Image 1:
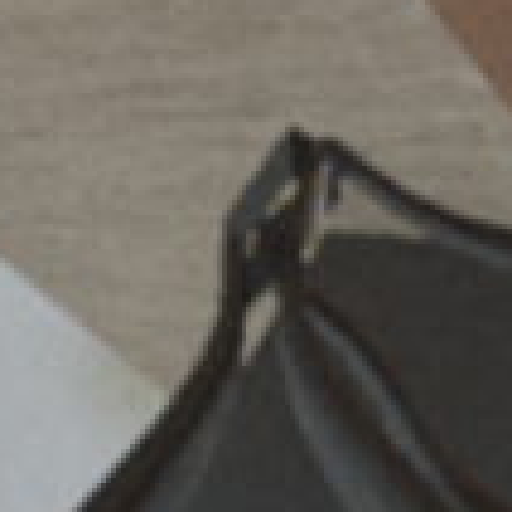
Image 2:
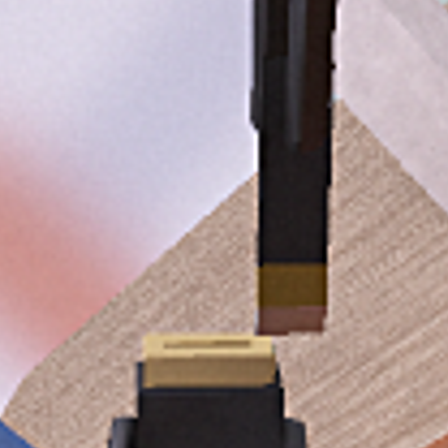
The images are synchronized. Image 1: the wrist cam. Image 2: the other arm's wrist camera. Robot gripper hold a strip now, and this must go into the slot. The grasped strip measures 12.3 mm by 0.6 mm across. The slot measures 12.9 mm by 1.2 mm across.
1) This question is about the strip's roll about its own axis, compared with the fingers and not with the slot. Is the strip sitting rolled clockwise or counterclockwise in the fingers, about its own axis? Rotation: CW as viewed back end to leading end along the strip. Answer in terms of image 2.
Clockwise

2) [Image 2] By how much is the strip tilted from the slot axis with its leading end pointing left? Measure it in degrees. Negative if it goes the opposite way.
-1

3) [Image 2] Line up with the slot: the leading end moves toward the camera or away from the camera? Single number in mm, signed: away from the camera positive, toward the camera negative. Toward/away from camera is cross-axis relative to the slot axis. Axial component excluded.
-1

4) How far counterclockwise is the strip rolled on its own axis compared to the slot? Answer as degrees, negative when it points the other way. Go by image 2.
27

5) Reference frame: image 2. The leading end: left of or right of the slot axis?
Right

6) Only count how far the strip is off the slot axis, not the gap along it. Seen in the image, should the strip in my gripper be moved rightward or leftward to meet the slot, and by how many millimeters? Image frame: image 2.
Leftward, 12 mm

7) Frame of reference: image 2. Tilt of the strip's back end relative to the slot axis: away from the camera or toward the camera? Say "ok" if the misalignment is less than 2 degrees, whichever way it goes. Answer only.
Away

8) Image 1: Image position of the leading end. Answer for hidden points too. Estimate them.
[323, 200]

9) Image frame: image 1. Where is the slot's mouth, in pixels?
[278, 248]

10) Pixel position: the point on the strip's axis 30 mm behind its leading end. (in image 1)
[267, 254]

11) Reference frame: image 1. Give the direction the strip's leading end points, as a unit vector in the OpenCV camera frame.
[0.31, -0.34, 0.89]

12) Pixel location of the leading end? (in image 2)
[290, 334]

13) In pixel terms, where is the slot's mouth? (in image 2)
[208, 343]

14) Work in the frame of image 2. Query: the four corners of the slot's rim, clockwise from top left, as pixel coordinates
[164, 342], [251, 341], [252, 344], [165, 346]

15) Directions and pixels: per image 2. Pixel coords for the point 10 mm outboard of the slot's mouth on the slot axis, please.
[209, 280]

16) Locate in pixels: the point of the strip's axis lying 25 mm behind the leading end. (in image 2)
[295, 157]

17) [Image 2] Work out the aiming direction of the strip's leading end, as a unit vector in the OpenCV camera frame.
[-0.01, 0.97, 0.26]

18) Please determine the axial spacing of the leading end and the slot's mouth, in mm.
2 mm

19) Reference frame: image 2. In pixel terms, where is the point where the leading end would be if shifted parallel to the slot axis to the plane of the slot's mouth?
[290, 344]

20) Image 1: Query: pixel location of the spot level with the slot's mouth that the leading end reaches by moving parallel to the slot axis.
[323, 195]
